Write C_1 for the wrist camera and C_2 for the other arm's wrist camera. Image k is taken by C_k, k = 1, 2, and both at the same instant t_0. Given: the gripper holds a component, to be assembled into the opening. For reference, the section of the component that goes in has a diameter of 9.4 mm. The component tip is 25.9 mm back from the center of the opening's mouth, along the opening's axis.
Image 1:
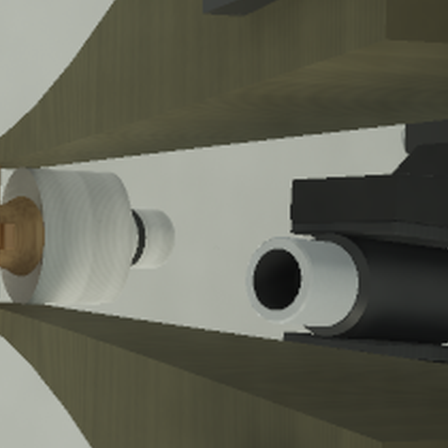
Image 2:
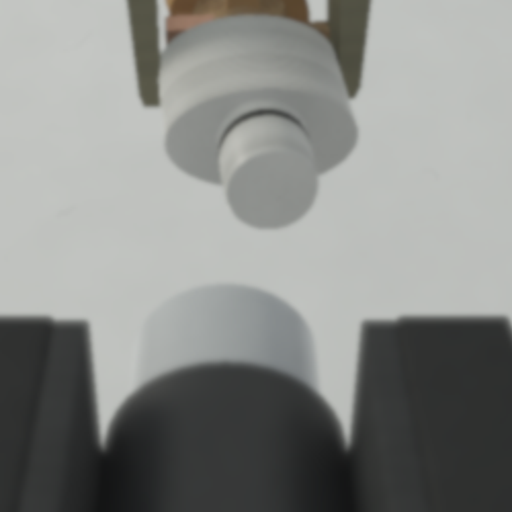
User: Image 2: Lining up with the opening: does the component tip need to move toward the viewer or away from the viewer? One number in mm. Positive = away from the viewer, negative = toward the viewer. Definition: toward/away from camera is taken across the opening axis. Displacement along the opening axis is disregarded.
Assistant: -0.4

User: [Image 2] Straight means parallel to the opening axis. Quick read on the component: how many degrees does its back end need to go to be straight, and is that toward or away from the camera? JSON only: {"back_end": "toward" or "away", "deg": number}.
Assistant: {"back_end": "away", "deg": 3}

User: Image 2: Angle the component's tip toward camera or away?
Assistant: toward

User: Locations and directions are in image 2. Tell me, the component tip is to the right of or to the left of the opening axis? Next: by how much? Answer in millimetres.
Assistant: 4.6 mm right

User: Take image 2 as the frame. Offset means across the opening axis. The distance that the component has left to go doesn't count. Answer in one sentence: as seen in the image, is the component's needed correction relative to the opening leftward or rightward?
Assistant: Its needed correction is leftward.

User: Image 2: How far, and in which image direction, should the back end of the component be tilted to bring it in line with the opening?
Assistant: 5° to the right

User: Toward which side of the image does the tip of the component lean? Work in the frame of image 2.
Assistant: Right
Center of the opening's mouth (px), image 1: (276, 279)
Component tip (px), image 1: (154, 238)
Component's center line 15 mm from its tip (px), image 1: (79, 237)
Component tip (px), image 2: (272, 191)
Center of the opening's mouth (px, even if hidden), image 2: (225, 356)
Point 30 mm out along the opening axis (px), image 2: (225, 168)
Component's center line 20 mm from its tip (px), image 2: (251, 89)
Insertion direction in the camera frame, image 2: [0.00, 0.67, -0.74]
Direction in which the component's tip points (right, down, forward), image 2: [0.08, 0.71, -0.70]
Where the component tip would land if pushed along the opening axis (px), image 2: (282, 358)
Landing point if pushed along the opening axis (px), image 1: (277, 252)
